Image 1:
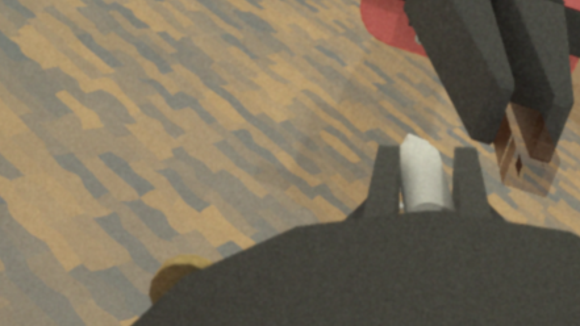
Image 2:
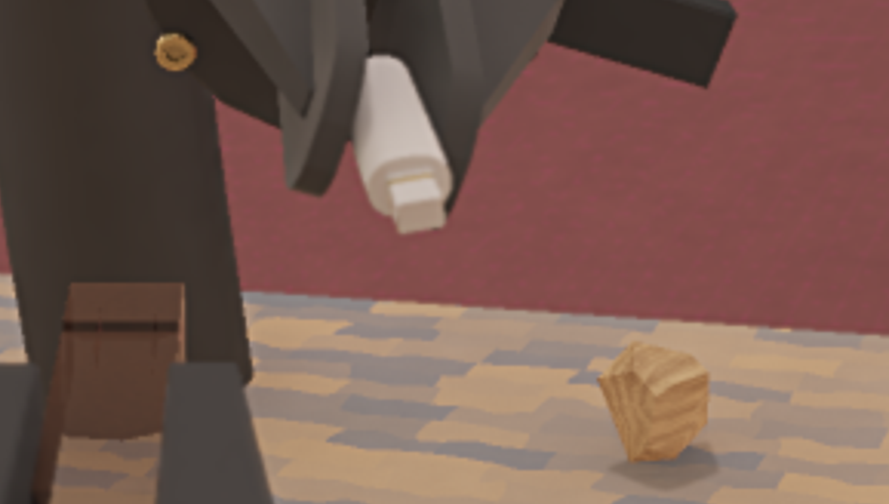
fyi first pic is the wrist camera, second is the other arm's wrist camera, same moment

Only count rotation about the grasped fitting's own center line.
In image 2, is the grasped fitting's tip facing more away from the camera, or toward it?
toward
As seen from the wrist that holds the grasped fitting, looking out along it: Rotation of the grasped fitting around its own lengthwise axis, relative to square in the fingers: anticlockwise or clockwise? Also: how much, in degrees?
clockwise, 25°
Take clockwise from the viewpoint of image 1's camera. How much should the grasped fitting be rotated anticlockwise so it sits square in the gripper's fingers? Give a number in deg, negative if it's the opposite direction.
25
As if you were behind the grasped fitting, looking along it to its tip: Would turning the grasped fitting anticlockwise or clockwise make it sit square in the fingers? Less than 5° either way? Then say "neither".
anticlockwise
